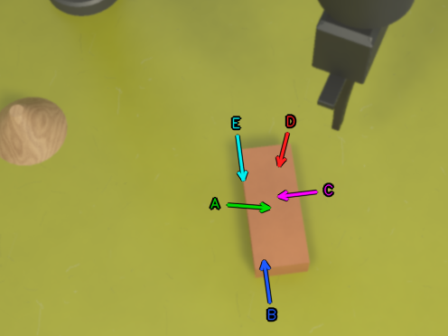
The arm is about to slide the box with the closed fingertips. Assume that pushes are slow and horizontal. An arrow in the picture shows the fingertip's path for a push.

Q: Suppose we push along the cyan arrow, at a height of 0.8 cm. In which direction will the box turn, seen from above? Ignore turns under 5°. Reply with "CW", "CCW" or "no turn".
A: CCW
